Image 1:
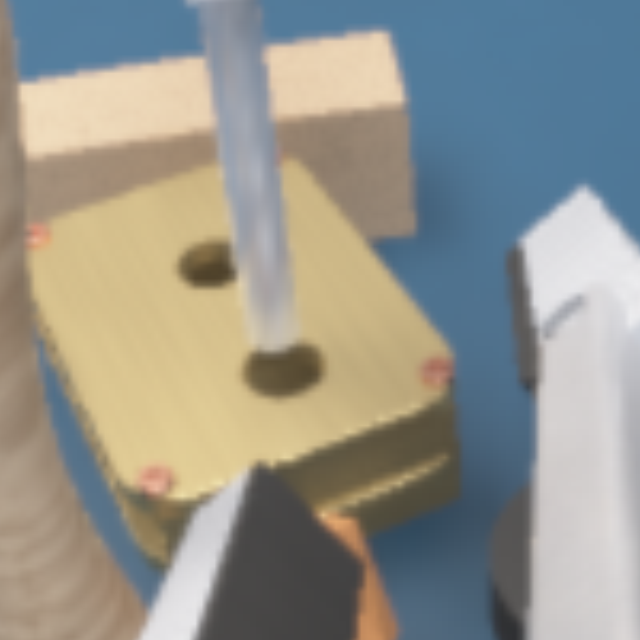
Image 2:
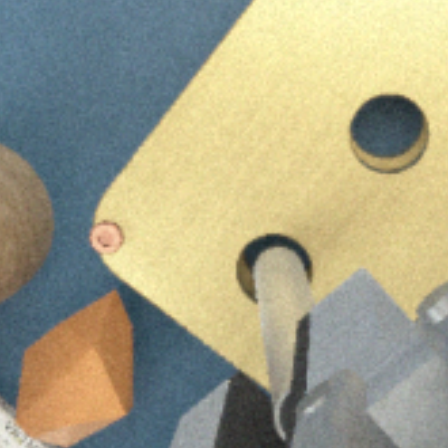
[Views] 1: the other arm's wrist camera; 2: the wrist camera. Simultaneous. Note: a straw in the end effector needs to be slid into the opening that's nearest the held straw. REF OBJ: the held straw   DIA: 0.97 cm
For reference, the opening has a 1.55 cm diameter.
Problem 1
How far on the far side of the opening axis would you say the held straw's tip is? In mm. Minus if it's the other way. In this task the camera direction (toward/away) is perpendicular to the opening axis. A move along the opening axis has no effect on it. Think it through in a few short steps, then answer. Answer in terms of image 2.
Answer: Image 2: leading end at [278, 271], opening at [274, 271]
Image 1: leading end at [273, 335], opening at [283, 368]
Let g be the gap along the axis, d the offset away from image 2's camera, and s the offset to the right in image 2
s ≈ 0.8 mm
In image 2 it looks -0.1 mm out along the axis: 0.27 g + 0.96 d - 0.01 s = -0.1
In image 1 it looks 6.1 mm out along the axis: 0.74 g - 0.47 d + 0.48 s = 6.1
Solving: g = 6.5 mm, d = -1.9 mm
So: -1.9
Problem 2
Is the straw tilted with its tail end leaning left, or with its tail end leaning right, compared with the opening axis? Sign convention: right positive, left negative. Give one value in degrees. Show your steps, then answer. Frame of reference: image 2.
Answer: Leading end at [278, 271]
30 mm back along its center line: [287, 310]
If it were straight, that would be at [270, 319]
The difference has a component of 15.5 px right
At about 5.9 px/mm, that's 15.5 / 5.9 = 2.6 mm
Its tail end leans asin(2.6 / 30) = 5° that way, so its leading end points left
So: 5
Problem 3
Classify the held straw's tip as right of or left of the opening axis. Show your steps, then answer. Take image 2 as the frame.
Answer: Leading end at [278, 271], opening at [274, 271]
Gap along the axis ≈ 6.5 mm
Pushed straight in, it lands at [280, 262]
Its miss has a component of 4.2 px right
Scale that way ≈ 5.05 px/mm
Offset = 4.2 / 5.05 = 0.8 mm
So: Right
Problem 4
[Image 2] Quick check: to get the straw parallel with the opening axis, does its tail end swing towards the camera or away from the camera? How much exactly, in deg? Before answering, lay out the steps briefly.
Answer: If it were straight, the straw would be seen about 16° from end-on
It's seen about 13° from end-on
Its tail end leans 16 - 13 = 3° towards the camera, so its leading end points away from the camera
So: 3 degrees away
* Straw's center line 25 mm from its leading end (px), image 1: [256, 213]
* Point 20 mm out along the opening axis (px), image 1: [269, 282]
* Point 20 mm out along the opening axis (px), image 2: [268, 301]
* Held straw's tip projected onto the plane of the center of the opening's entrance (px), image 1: [277, 362]
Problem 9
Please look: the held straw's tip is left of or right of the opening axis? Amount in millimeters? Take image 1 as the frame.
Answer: 0.8 mm left
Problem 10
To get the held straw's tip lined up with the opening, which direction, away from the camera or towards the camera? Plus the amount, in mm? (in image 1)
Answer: 2.0 mm towards
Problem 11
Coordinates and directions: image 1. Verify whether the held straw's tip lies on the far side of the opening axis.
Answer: Yes
